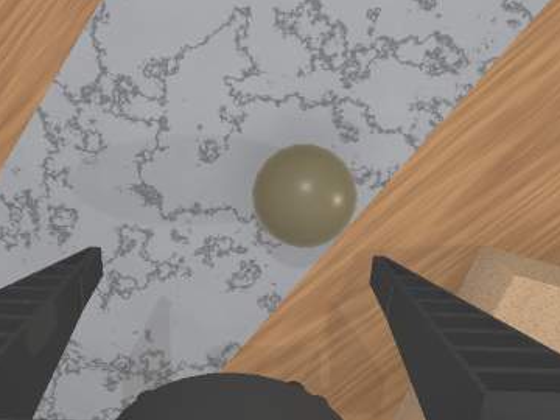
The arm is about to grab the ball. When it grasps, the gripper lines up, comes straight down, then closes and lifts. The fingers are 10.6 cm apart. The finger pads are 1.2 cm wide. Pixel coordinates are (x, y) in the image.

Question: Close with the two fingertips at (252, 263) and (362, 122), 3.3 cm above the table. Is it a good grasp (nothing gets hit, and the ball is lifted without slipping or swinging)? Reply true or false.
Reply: true
